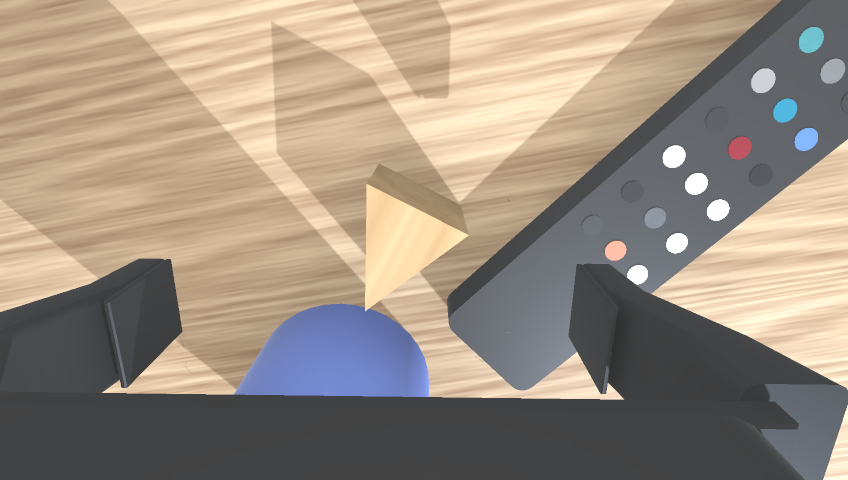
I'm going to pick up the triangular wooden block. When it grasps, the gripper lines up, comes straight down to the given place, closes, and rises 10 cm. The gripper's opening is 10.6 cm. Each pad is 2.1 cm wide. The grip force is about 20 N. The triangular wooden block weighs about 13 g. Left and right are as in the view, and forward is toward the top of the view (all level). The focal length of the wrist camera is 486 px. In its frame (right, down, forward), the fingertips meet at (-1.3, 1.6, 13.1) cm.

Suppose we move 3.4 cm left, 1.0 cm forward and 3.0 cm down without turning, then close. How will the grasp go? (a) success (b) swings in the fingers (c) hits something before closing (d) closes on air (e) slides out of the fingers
c
